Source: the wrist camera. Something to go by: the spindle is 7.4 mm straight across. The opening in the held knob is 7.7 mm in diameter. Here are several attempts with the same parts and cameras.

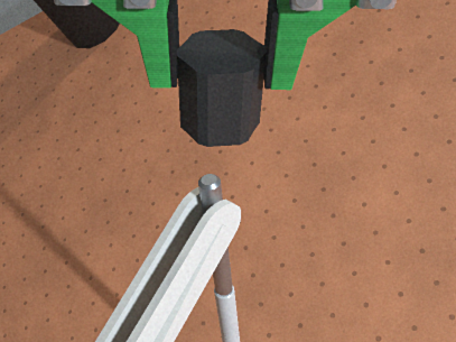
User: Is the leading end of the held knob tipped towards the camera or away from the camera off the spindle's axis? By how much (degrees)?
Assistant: Towards, 1 degree
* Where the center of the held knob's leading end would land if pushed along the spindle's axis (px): (227, 195)

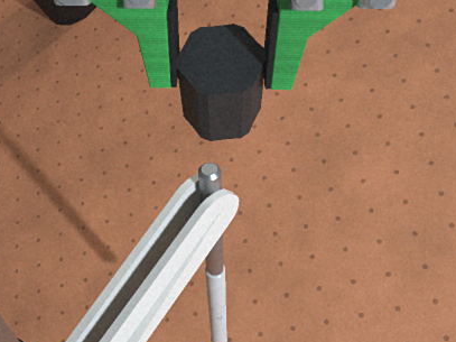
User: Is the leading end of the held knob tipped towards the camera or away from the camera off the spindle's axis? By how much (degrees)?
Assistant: Away, 13 degrees
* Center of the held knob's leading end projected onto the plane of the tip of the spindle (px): (222, 168)
